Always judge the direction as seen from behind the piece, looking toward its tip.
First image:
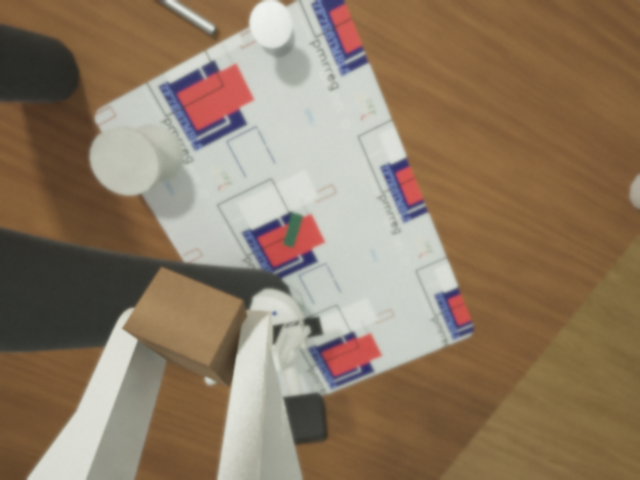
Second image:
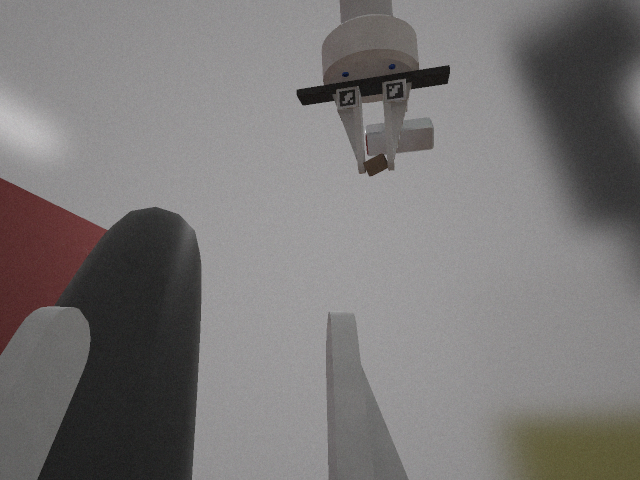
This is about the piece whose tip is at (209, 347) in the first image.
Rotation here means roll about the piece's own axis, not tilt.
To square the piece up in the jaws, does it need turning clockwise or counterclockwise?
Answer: counterclockwise
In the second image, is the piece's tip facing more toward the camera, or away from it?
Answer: toward
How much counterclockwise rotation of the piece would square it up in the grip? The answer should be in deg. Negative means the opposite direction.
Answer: +21
